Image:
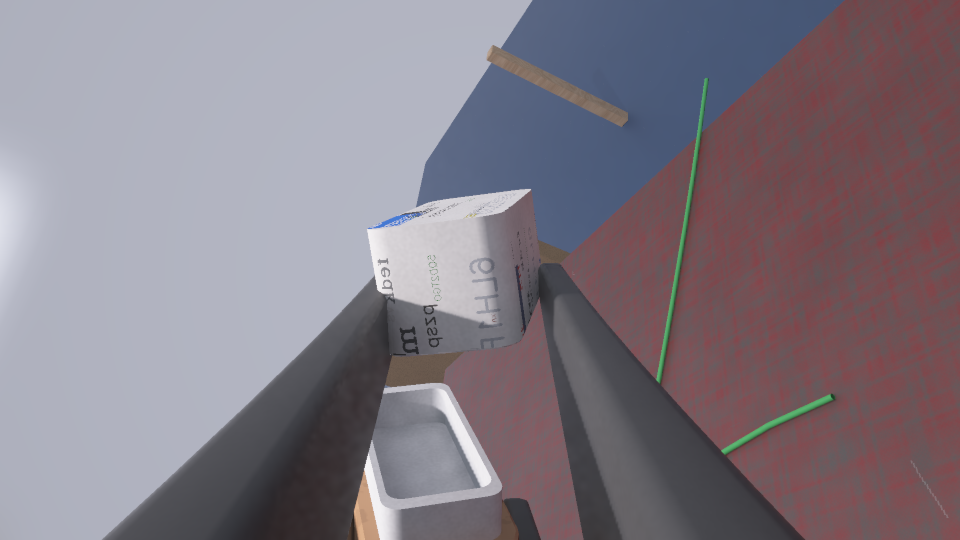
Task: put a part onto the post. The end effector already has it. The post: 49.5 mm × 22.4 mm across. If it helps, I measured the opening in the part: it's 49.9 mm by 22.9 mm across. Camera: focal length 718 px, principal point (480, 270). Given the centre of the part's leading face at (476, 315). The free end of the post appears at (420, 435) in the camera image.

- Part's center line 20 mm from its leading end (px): (462, 222)
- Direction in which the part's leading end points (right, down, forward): [0.14, 0.98, 0.17]
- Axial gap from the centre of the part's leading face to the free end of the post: 23.2 mm

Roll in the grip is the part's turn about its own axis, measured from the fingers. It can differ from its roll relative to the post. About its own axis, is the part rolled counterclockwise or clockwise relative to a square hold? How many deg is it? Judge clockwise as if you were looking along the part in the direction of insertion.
Clockwise, 10°

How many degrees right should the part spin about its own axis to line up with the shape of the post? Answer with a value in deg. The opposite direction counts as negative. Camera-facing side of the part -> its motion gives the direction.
25

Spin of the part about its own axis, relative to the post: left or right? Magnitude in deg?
Left, 25°

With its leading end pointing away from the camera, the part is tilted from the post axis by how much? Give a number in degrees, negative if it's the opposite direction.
-6

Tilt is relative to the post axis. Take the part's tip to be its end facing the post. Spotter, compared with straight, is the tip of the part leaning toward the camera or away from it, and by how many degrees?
Toward the camera, 6°

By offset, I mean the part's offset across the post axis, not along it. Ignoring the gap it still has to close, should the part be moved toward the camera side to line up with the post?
Yes

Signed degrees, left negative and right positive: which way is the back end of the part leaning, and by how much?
-8°

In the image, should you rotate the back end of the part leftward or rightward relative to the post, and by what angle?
Rightward, 8°

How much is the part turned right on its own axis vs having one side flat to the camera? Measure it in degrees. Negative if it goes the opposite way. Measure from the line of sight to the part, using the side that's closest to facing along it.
-12
